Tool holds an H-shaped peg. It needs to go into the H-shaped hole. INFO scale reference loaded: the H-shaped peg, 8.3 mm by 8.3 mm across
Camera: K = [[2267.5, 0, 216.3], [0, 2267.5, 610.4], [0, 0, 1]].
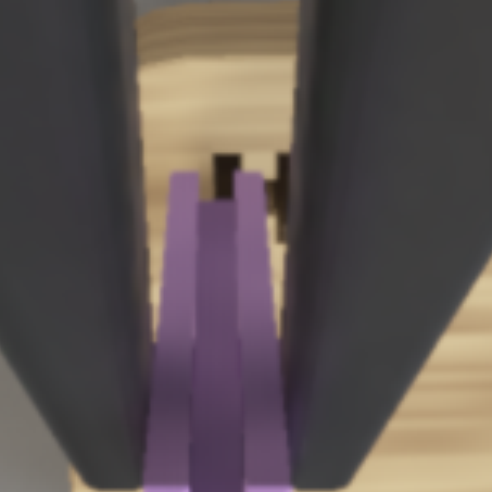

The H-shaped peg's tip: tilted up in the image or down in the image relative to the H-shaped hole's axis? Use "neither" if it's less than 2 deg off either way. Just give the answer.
neither
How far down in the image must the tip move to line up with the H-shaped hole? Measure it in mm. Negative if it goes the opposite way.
-1
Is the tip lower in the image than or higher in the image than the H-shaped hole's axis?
lower
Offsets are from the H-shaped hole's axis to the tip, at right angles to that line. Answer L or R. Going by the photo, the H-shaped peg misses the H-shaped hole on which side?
L
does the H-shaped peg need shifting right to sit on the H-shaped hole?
yes
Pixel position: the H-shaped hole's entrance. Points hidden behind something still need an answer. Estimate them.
(259, 198)
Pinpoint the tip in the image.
(216, 216)
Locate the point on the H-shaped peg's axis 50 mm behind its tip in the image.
(216, 377)
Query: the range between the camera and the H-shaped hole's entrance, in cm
21.3 cm
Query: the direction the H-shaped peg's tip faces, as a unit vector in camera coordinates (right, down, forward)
[0.00, -0.39, 0.92]
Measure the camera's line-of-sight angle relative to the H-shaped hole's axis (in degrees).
13 deg
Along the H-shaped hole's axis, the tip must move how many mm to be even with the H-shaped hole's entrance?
Can't tell exactly from nearly end-on: roughly 0 to 20 mm. A look from the side would help.
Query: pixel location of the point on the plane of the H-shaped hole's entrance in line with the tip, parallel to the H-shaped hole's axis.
(216, 206)
